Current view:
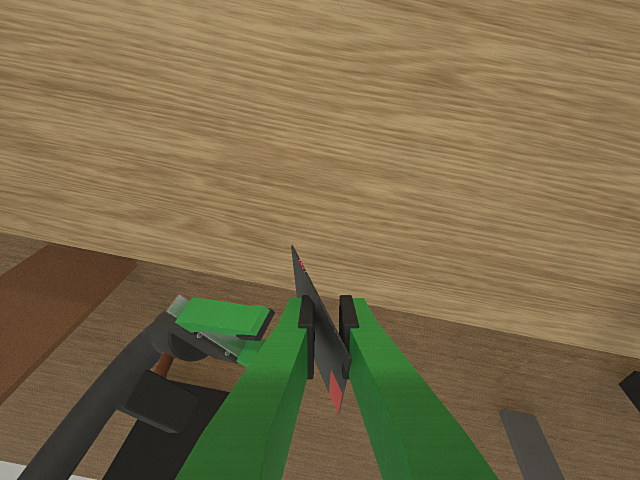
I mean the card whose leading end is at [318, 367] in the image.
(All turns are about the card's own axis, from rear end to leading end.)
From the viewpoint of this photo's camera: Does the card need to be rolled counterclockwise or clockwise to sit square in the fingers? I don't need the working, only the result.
clockwise
